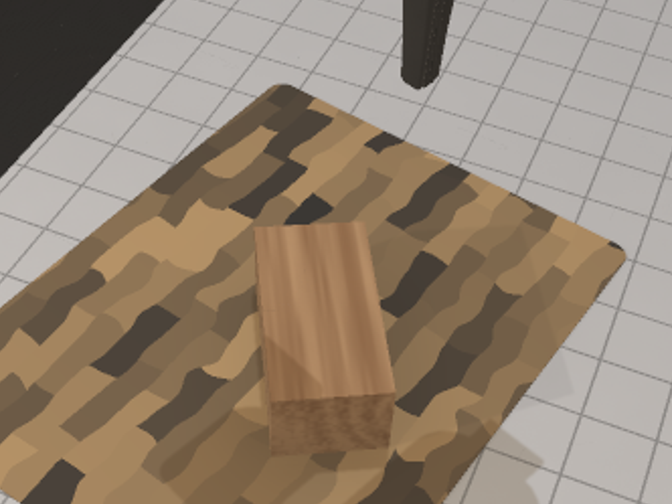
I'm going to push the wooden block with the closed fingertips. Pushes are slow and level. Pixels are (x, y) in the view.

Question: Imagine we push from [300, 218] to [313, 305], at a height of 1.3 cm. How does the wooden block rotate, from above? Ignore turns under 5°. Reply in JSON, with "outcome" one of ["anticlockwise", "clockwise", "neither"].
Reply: {"outcome": "neither"}
